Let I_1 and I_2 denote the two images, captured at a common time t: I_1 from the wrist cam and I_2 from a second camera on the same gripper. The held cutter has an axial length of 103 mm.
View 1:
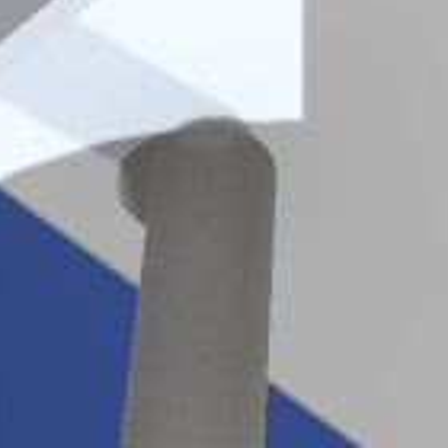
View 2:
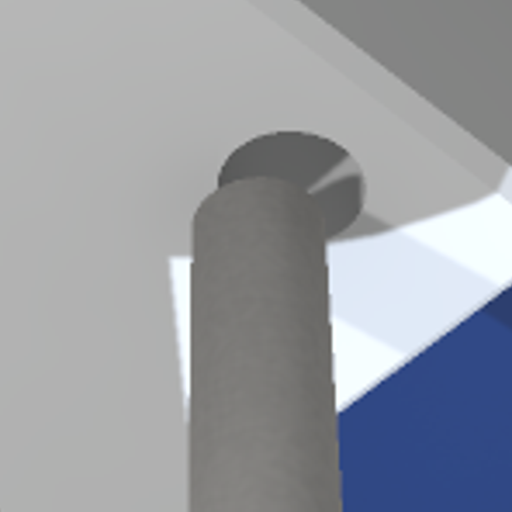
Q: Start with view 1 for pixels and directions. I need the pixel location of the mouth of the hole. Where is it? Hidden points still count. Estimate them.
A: [184, 184]
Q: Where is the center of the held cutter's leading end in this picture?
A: [215, 164]
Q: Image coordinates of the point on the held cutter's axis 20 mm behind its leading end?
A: [197, 380]
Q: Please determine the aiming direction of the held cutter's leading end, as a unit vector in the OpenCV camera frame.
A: [0.07, -0.49, 0.87]
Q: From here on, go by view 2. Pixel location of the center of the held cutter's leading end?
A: [258, 219]
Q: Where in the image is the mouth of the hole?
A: [291, 189]
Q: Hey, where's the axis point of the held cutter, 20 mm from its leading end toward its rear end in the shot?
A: [263, 453]
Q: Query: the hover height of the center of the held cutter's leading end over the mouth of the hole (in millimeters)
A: 0.4 mm
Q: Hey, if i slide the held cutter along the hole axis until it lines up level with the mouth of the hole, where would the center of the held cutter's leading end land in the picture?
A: [258, 215]
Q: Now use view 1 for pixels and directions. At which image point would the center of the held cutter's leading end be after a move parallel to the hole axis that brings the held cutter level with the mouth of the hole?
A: [215, 160]
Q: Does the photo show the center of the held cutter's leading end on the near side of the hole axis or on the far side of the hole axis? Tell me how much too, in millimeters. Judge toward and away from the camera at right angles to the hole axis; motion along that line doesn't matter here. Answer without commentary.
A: Near side, 2.2 mm
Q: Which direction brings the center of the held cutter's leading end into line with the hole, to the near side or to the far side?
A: Far side
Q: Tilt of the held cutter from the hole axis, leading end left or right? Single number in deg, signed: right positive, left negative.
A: 4
